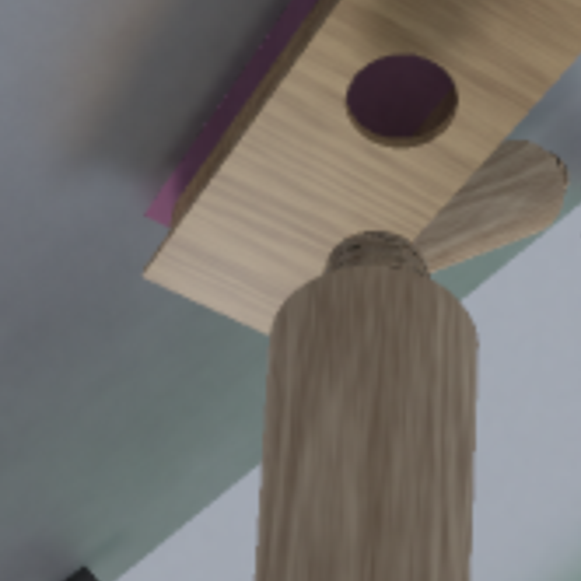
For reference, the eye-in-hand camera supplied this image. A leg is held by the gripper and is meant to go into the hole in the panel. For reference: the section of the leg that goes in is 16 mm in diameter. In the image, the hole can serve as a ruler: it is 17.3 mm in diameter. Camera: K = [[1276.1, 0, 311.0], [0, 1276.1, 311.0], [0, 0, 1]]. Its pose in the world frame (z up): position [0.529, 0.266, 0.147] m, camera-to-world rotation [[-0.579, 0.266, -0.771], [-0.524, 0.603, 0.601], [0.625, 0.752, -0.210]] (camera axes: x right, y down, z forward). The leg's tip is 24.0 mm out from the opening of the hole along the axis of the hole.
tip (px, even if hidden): [377, 271]
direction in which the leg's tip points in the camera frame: [0.07, -0.63, 0.77]
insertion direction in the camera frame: [0.04, -0.69, 0.72]
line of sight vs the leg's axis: 37.4°
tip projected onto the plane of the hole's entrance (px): [377, 172]
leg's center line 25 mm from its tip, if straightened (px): [376, 396]

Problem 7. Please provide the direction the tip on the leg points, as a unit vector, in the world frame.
[-0.80, 0.05, -0.59]

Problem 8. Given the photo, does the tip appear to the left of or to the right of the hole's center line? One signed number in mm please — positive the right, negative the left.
-4

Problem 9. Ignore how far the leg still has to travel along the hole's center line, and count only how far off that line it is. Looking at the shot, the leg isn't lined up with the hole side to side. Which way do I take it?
Right

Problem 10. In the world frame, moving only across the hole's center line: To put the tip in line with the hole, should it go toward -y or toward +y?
-y

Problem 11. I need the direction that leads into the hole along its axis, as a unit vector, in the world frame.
[-0.76, 0.00, -0.64]

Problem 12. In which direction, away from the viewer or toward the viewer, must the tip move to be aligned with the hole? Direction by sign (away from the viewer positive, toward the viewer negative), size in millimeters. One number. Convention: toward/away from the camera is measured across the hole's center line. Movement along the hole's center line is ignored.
-13

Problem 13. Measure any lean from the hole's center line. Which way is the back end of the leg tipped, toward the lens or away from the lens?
Toward the lens

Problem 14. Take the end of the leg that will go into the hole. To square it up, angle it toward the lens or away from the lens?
Toward the lens
